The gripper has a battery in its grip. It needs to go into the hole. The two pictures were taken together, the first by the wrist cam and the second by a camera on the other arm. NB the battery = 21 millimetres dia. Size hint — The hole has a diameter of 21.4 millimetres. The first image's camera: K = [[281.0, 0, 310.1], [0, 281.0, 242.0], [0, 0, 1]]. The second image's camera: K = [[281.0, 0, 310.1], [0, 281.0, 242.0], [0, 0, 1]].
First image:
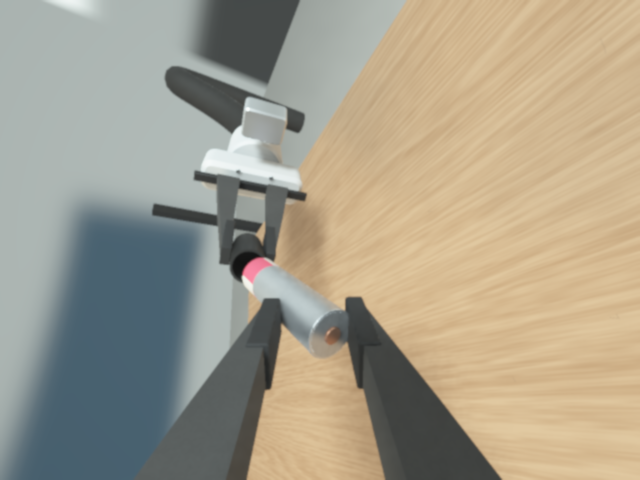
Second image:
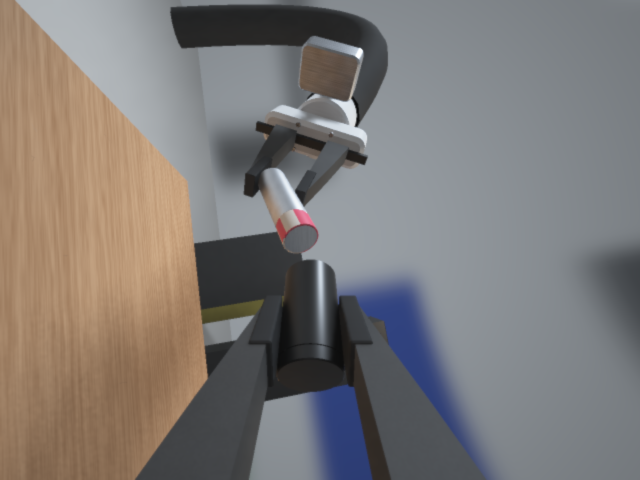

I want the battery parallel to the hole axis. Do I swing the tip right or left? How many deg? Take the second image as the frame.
left, 20 deg
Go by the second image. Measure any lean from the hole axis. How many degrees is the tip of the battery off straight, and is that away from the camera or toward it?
2°, away from the camera
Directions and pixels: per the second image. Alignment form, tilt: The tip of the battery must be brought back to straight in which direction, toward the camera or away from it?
The tip must be brought back 2° toward the camera.
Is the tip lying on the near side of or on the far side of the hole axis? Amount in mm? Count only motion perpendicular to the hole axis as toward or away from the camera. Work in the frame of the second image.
near side, 4.3 mm
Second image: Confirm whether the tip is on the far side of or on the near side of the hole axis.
near side
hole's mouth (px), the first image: [248, 266]
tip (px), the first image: [259, 274]
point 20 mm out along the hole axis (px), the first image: [249, 277]
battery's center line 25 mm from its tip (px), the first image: [278, 290]
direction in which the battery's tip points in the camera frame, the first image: [-0.54, -0.24, 0.81]
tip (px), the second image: [301, 239]
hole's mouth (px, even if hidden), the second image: [310, 278]
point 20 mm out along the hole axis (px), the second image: [310, 251]
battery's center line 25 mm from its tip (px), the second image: [288, 214]
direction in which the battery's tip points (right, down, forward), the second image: [0.33, 0.62, -0.71]
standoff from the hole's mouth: 25.4 mm
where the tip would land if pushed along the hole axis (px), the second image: [299, 271]
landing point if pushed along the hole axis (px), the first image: [257, 261]
